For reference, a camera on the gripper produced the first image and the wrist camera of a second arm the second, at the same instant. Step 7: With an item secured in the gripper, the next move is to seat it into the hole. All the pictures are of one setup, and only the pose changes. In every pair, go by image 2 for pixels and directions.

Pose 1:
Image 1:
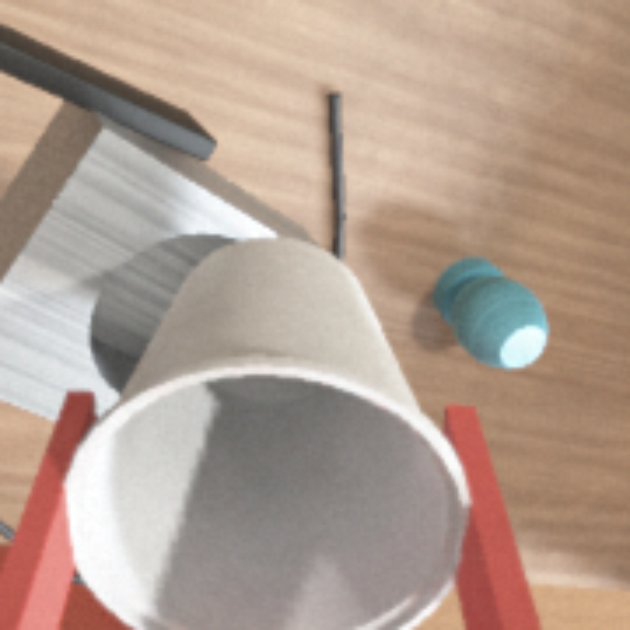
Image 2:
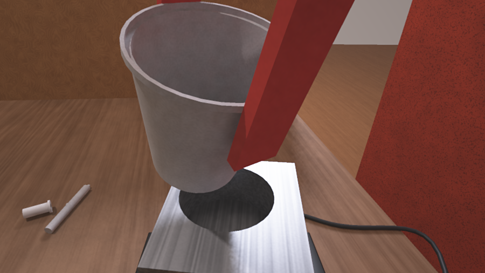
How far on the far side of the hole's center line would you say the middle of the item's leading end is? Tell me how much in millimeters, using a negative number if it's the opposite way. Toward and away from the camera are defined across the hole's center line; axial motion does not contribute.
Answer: +5.6
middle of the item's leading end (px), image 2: [196, 155]
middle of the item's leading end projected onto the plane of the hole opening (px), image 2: [198, 186]

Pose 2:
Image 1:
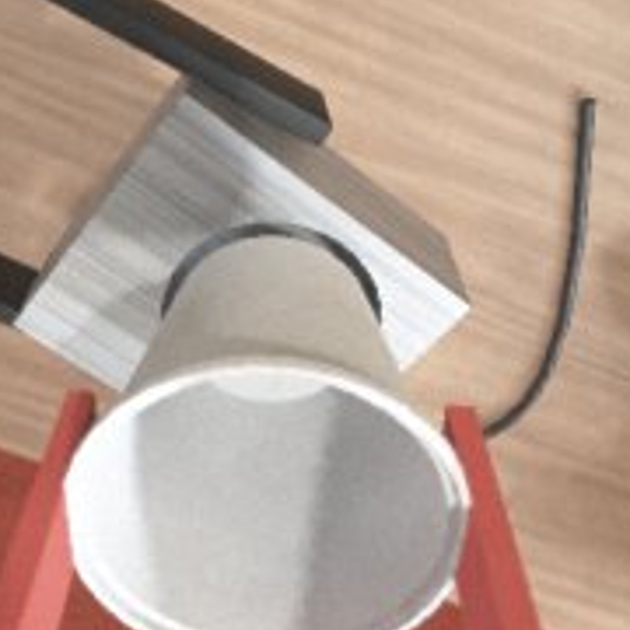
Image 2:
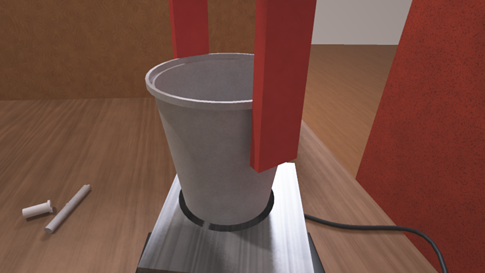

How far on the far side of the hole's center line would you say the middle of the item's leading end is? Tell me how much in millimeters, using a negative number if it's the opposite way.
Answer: 0.0
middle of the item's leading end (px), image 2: [226, 192]
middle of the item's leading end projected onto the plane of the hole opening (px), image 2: [226, 194]

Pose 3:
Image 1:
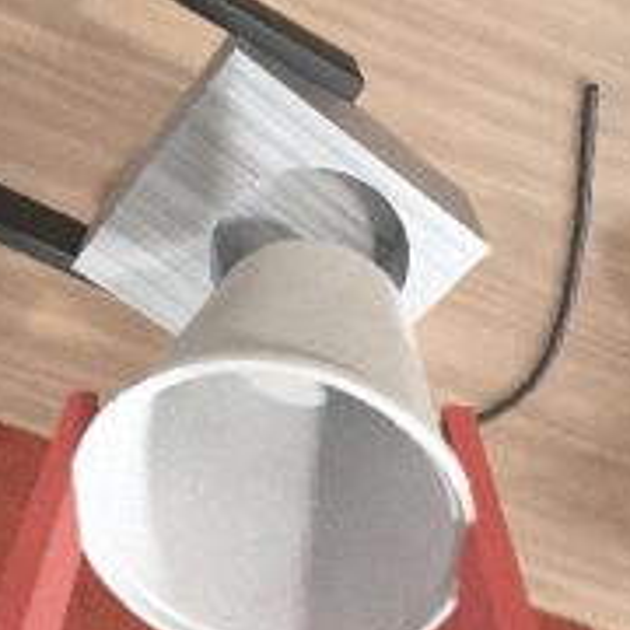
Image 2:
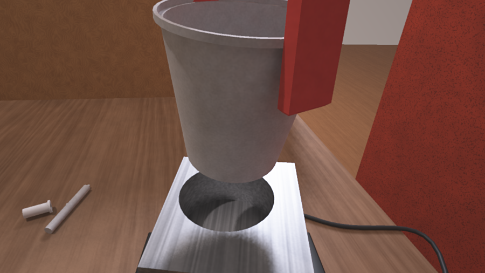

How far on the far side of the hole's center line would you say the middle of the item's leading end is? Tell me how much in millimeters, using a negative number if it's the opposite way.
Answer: +1.2
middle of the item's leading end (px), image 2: [232, 150]
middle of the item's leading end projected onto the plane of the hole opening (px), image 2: [231, 192]

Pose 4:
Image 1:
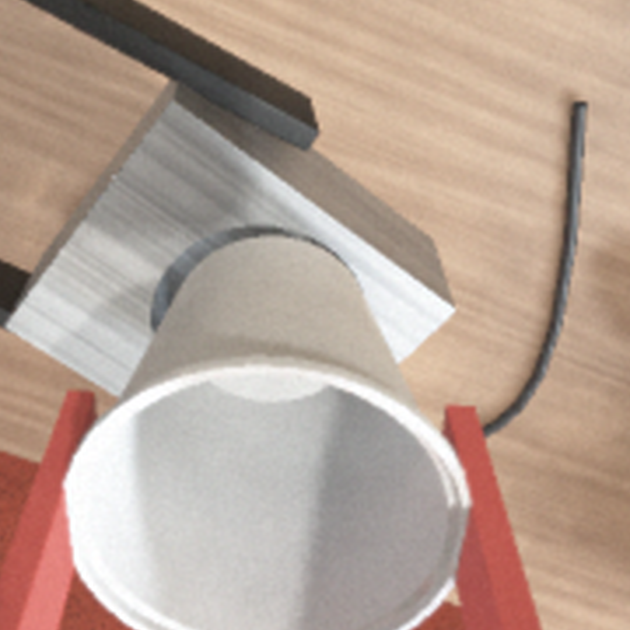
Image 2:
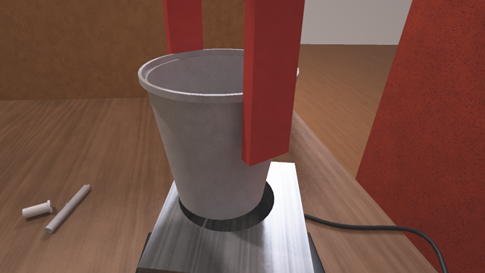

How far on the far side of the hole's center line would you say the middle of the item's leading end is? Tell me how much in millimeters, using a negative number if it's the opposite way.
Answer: +1.1
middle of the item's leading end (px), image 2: [220, 188]
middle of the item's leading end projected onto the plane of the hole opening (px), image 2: [220, 192]

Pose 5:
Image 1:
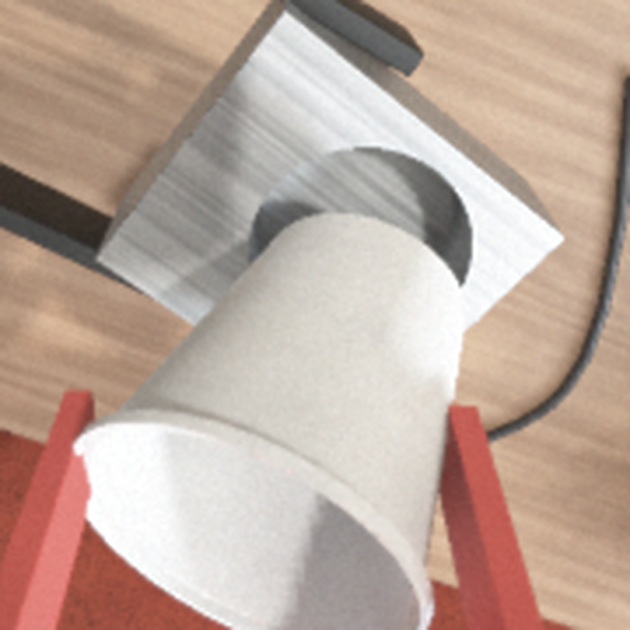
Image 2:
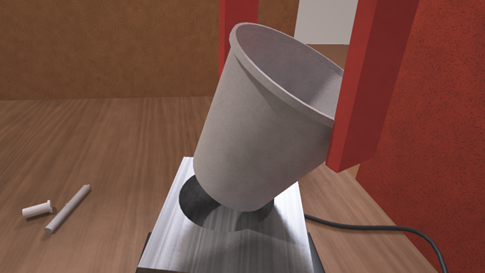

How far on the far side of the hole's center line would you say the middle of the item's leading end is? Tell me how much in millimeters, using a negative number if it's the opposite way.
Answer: +1.4
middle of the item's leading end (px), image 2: [232, 173]
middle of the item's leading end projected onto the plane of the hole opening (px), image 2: [232, 191]
